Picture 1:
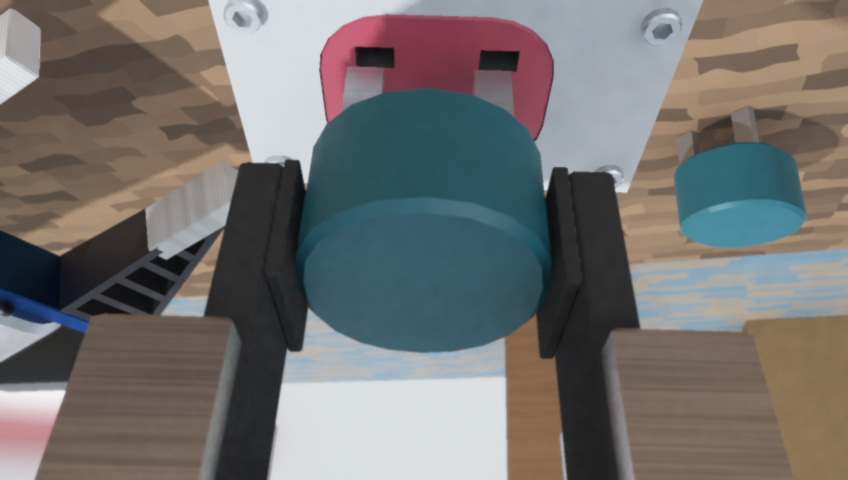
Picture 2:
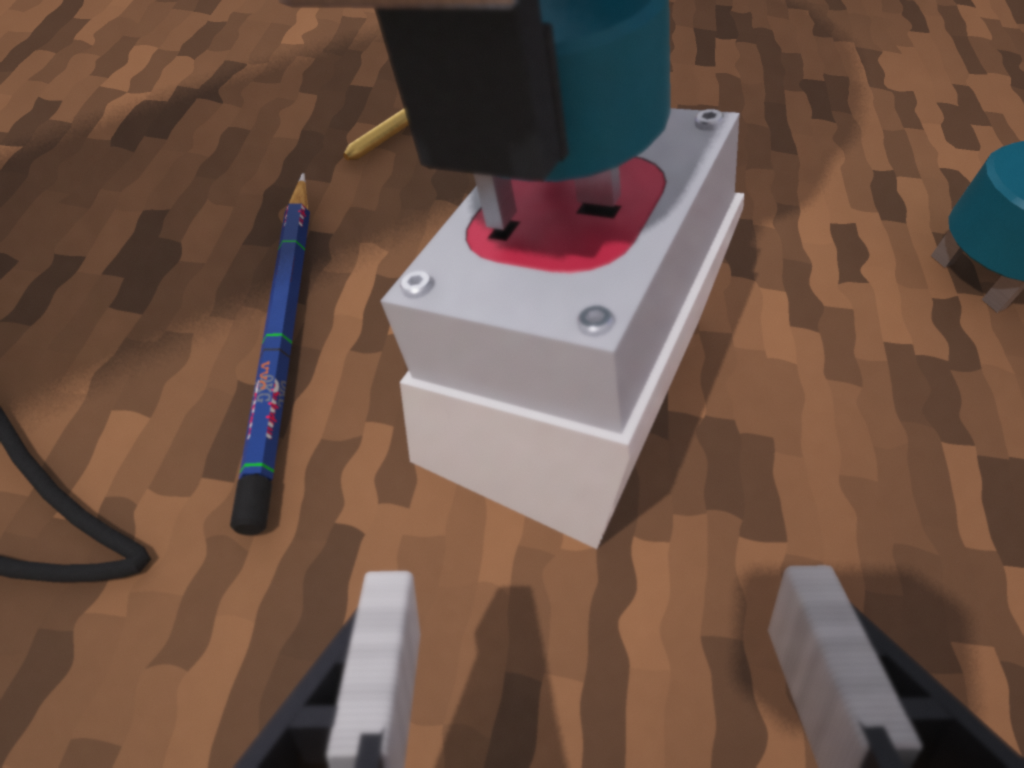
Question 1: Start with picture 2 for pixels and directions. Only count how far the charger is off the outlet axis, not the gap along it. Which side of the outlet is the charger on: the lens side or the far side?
the lens side

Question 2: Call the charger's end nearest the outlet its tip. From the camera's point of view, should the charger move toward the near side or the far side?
Toward the far side.
